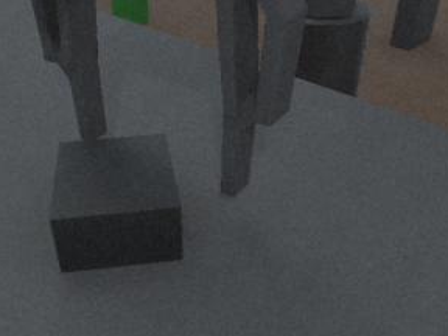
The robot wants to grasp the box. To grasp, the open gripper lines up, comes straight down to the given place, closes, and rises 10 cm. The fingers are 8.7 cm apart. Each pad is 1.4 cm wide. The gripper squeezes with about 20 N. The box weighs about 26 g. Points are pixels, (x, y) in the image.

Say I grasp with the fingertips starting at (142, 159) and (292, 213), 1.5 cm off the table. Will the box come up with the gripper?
No.
